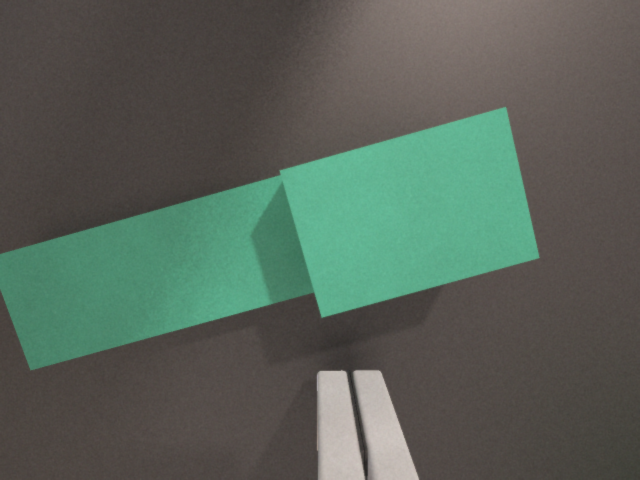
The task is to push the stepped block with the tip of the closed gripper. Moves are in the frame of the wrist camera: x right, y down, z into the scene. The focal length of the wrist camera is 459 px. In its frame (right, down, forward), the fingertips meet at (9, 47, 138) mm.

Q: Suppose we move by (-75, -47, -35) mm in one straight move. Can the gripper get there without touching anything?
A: Yes

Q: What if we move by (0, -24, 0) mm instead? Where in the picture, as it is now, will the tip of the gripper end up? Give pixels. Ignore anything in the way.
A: (349, 315)

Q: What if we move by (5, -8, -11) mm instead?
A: (370, 380)
